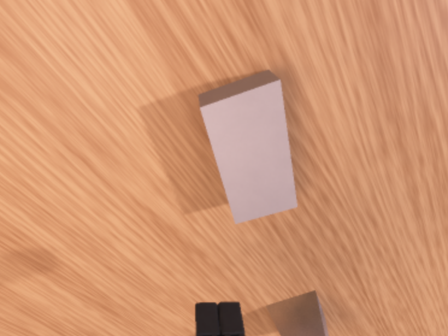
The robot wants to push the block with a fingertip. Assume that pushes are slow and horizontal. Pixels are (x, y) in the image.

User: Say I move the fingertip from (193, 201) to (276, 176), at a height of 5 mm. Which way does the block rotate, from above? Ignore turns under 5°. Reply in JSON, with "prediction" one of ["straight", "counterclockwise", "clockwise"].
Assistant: {"prediction": "counterclockwise"}
